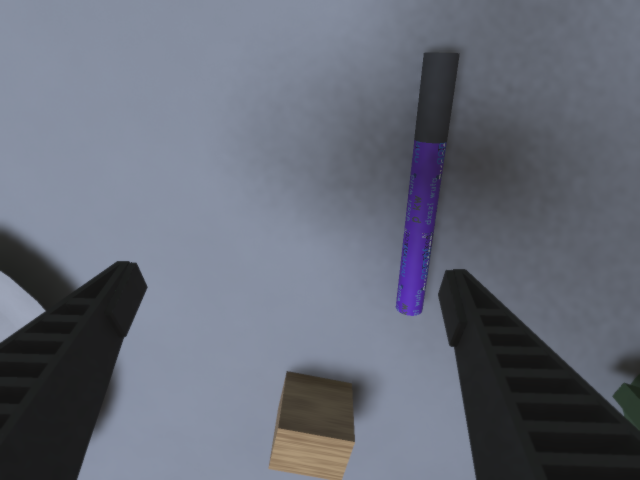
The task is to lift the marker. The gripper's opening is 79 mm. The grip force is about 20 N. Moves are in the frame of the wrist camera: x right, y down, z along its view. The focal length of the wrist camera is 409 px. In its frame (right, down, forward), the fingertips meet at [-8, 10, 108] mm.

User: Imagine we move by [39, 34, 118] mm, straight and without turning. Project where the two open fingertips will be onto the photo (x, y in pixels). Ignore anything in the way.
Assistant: [305, 317] and [448, 321]

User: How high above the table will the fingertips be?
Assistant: 28 mm

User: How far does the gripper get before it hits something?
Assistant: All the way
